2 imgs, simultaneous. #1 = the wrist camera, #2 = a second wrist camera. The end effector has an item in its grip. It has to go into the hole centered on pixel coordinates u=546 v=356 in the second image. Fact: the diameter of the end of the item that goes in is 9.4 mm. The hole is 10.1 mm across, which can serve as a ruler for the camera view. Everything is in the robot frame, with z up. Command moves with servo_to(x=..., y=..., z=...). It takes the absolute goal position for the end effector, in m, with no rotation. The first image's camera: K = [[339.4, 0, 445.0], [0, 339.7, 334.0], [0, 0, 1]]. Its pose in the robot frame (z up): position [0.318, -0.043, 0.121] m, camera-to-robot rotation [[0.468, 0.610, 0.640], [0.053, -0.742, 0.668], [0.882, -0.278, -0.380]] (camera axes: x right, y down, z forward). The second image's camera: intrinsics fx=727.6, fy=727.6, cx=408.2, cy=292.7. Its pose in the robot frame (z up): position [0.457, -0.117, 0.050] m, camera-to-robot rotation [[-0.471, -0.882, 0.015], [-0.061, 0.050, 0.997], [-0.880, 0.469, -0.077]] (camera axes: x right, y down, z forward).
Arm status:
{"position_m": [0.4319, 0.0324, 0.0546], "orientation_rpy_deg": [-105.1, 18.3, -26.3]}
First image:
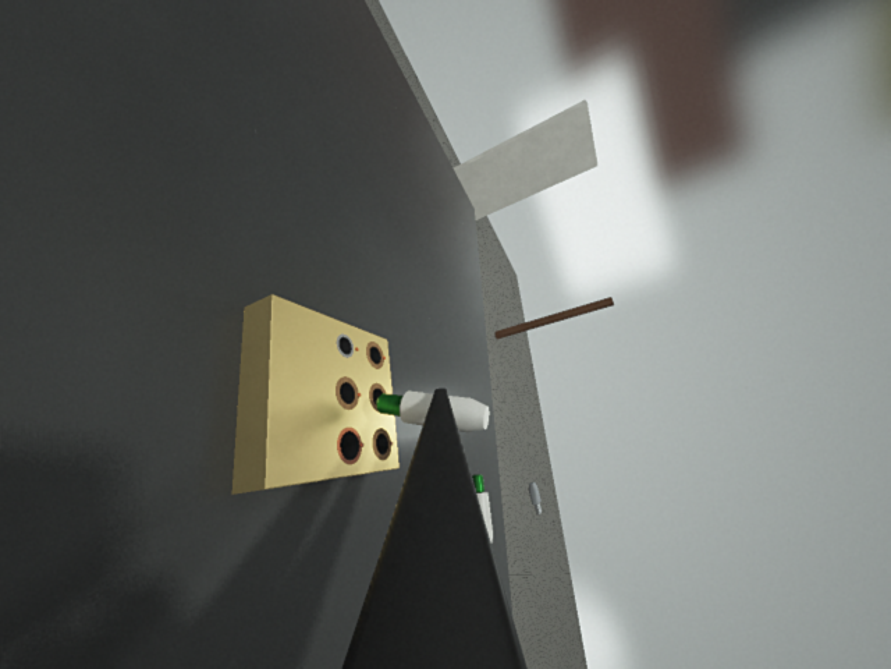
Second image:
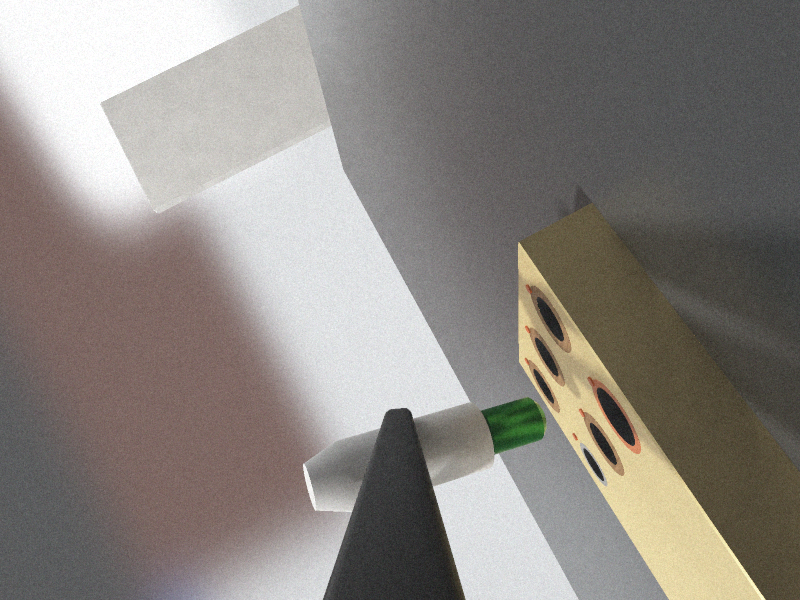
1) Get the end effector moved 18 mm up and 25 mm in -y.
servo_to(x=0.4319, y=0.0074, z=0.0726)
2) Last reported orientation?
[-105.1, 18.3, -26.3]
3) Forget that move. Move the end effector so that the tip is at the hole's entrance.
servo_to(x=0.4407, y=0.0426, z=0.0449)
